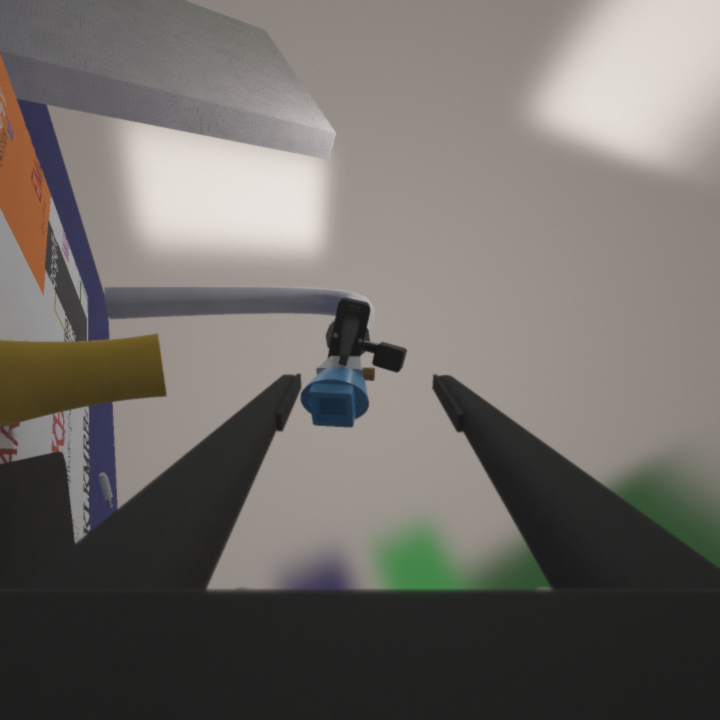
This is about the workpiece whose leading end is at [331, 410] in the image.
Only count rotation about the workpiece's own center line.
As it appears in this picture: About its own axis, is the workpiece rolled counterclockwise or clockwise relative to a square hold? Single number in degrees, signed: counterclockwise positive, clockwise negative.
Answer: 13
